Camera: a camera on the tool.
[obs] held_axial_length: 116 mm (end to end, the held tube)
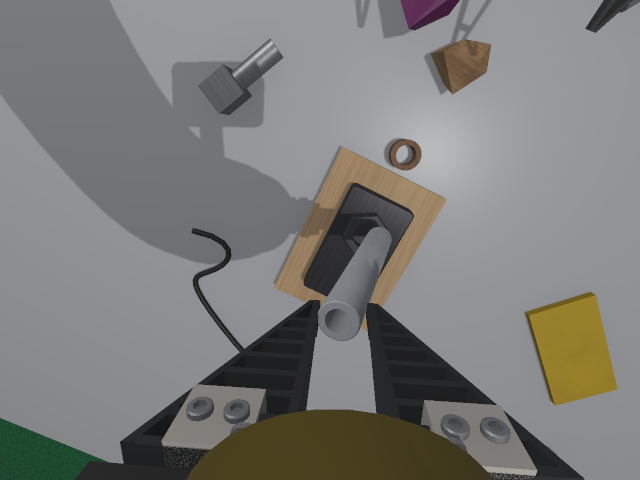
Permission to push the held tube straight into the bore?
No. Swing the held tube's tail end 12° right and 4° to the far side, pivoting on its leading end. Move the held tube 8 mm left and 3 mm to the far side. Then slide it straight in.
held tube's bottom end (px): x=378, y=238
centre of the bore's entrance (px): x=366, y=236
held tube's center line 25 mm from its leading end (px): x=373, y=249
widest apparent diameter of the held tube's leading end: 25 px
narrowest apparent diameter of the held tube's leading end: 24 px
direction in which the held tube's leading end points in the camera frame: [0.29, -0.27, 0.92]
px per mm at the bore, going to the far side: 1.3
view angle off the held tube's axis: 17°
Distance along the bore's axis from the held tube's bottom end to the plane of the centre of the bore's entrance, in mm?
Hard to tell at this size: about 4 to 31 mm. A closer look would settle it.
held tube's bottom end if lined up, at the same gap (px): x=368, y=245
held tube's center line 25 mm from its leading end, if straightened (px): x=382, y=250
